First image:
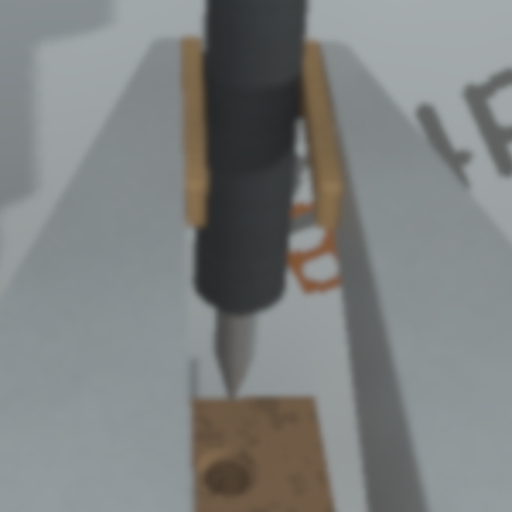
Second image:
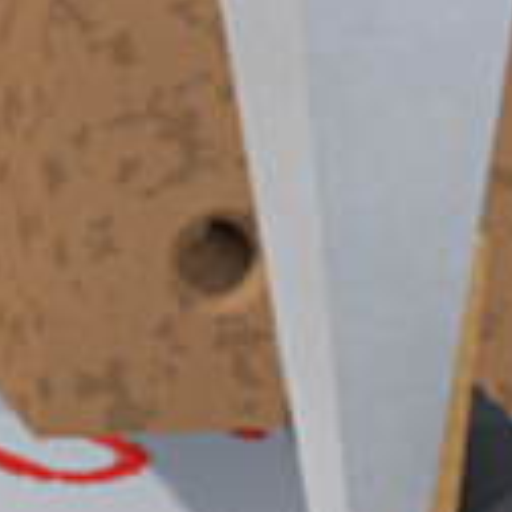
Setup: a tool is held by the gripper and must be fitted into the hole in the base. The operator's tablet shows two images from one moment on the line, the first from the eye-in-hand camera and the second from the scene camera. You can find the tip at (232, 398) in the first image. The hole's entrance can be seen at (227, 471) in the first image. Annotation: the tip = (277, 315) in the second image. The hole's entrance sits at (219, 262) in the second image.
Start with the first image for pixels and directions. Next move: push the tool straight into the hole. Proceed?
Yes. It's lined up and straight, so slide it straight in.

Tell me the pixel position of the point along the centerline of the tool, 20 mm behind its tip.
(242, 236)

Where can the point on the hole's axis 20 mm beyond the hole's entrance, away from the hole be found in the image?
(236, 319)

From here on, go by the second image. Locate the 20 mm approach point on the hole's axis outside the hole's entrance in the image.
(338, 376)

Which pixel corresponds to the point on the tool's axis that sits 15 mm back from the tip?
(370, 405)

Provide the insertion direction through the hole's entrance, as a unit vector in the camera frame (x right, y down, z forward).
[-0.17, -0.28, 0.94]

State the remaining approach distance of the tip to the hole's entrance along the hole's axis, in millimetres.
10.0 mm

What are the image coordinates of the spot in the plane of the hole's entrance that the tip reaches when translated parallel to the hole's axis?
(219, 260)

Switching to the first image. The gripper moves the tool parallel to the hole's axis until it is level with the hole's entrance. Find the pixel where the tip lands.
(227, 472)

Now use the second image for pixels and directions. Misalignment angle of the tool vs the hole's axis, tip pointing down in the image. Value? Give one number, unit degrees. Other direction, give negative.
0
